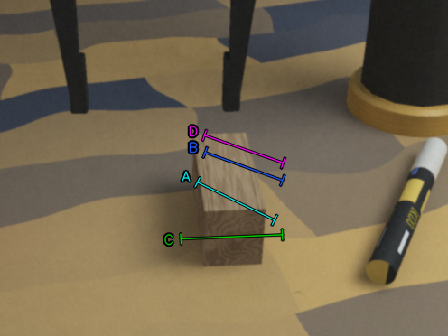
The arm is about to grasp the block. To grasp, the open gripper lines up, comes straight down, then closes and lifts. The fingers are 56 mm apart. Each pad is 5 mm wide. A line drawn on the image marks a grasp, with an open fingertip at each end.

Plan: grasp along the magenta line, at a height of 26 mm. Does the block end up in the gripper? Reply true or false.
false
